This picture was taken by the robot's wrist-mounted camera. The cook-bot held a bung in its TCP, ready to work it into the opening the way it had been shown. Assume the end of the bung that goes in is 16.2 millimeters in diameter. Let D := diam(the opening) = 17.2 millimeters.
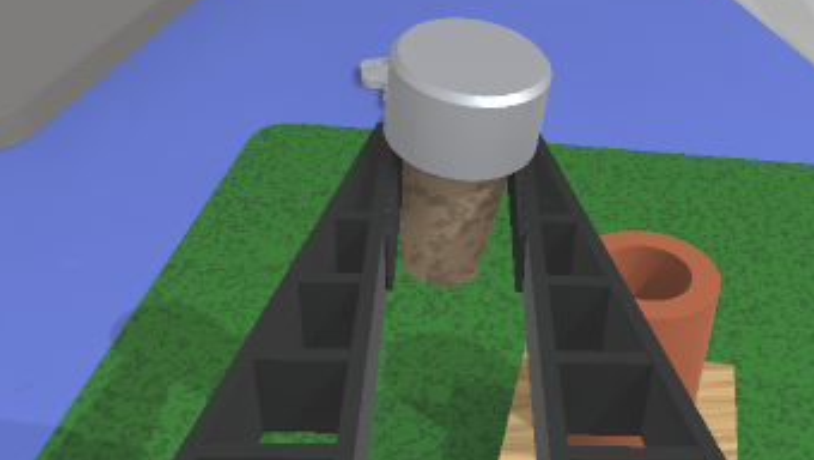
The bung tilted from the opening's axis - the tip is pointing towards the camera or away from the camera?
Away
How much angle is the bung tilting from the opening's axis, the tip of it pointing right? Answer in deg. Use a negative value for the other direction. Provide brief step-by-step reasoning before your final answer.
Tip at (441, 258)
30 mm back along its center line: (464, 105)
If it were straight, that would be at (441, 92)
The difference has a component of 25.8 px right
At about 6.86 px/mm, that's 25.8 / 6.86 = 3.8 mm
Its tail end leans asin(3.8 / 30) = 7° that way, so its tip points left
So: -7
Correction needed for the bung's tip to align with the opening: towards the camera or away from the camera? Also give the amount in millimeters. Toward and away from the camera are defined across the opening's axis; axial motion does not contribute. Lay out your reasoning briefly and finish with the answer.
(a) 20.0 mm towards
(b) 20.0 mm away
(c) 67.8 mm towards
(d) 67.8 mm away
Tip at (441, 258), opening at (645, 272)
Gap along the axis ≈ 13.7 mm
Pushed straight in, it lands at (440, 323)
Its miss has a component of 68.9 px towards the camera
Scale that way ≈ 3.44 px/mm
Offset = 68.9 / 3.44 = 20.0 mm
So: b
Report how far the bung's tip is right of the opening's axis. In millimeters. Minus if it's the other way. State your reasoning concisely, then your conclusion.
Tip at (441, 258), opening at (645, 272)
Gap along the axis ≈ 13.7 mm
Pushed straight in, it lands at (440, 323)
Its miss has a component of 199.7 px left
Scale that way ≈ 5.58 px/mm
Offset = 199.7 / 5.58 = 35.8 mm
So: -35.8
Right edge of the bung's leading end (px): (479, 265)
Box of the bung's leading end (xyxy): [402, 233, 479, 286]
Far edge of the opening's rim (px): (644, 246)
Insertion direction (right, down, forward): [-0.02, 0.82, 0.57]
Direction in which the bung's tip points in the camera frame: [-0.14, 0.75, 0.65]
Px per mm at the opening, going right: 5.4
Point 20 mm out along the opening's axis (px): (660, 180)
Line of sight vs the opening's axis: 54°
